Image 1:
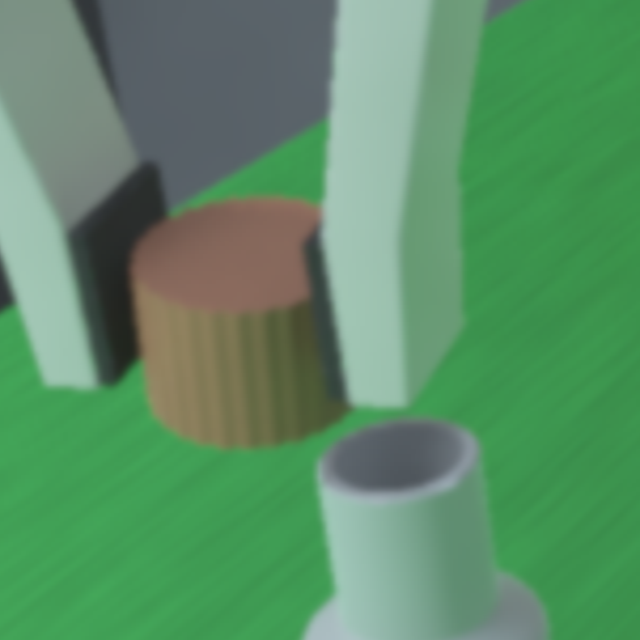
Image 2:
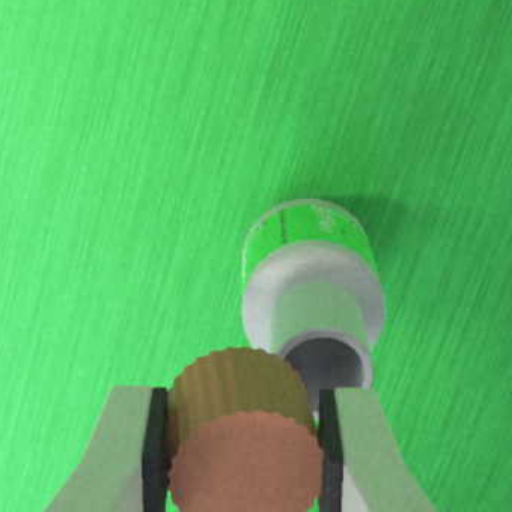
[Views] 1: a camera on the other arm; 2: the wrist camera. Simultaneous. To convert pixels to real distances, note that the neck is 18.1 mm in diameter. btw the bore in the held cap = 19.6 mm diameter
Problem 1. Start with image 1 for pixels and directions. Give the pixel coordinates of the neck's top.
(398, 456)
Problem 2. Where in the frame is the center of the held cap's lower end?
(258, 385)
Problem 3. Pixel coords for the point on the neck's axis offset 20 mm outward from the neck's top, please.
(374, 294)
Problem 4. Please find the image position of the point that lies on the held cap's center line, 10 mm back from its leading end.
(251, 308)
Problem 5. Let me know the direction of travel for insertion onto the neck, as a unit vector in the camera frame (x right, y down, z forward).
[0.10, 0.91, 0.41]
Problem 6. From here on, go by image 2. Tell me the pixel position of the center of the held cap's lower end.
(236, 408)
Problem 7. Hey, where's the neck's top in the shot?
(322, 375)
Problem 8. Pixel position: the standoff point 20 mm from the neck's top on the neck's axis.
(330, 441)
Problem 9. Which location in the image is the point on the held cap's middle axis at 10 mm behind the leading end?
(242, 446)
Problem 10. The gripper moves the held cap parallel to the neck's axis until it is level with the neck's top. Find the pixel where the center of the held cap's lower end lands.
(236, 380)
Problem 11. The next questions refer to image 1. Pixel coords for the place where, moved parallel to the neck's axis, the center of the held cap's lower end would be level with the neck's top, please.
(270, 453)
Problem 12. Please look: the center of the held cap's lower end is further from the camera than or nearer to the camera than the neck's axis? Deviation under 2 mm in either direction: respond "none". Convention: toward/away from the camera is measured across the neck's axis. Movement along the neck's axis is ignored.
Further
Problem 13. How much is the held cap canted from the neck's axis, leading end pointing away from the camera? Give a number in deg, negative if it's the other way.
6.7
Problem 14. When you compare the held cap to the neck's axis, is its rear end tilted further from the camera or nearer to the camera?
Nearer
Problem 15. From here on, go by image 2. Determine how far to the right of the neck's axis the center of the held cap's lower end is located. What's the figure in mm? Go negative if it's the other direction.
-14.9
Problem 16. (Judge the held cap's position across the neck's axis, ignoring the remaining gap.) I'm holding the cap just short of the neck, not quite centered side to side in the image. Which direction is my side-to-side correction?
Rightward.
